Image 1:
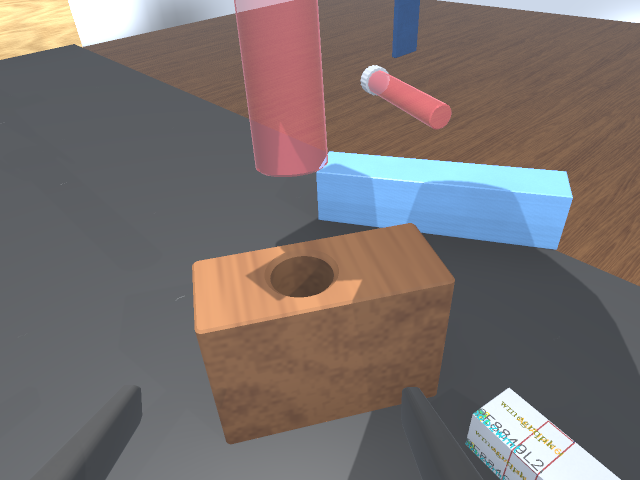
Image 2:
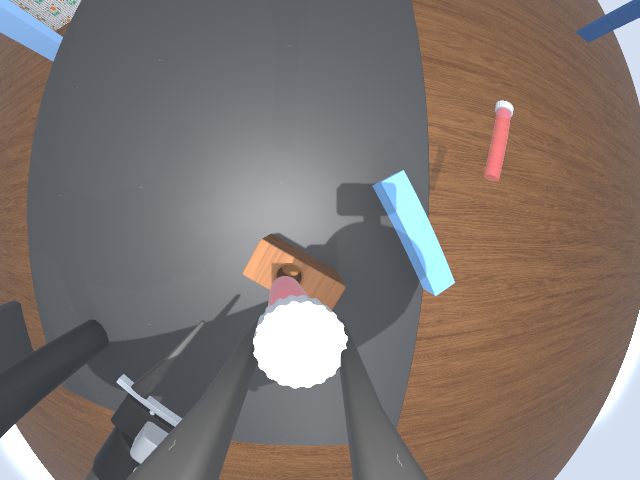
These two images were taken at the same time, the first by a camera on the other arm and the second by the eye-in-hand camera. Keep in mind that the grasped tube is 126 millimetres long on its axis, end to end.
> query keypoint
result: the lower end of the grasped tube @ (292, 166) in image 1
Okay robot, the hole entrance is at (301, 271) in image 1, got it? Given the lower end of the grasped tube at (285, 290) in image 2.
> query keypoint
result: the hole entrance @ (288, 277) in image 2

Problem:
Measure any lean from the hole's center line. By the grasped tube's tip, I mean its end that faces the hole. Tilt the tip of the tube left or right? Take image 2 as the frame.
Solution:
Right

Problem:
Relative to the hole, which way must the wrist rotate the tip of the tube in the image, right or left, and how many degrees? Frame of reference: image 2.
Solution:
Right, 6 degrees

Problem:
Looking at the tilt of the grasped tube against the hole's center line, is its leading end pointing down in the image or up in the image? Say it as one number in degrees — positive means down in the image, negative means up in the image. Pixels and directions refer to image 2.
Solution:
9

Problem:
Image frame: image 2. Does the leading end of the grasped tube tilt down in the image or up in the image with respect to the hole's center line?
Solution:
down
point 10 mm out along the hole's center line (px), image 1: (299, 250)
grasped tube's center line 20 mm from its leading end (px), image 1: (286, 103)
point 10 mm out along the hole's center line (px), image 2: (288, 280)
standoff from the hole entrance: 44 mm
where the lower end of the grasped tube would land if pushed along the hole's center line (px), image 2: (288, 277)
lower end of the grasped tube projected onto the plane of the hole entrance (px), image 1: (301, 271)

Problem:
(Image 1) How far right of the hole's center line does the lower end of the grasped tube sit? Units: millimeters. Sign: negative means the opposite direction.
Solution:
0

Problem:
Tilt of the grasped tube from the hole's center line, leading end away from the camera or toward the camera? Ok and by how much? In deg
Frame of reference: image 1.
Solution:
11° toward

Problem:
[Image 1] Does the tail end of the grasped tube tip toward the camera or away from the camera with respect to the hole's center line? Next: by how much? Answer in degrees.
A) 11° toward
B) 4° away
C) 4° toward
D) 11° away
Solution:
D

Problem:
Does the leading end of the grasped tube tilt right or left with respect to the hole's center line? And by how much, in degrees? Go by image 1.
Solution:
1° right
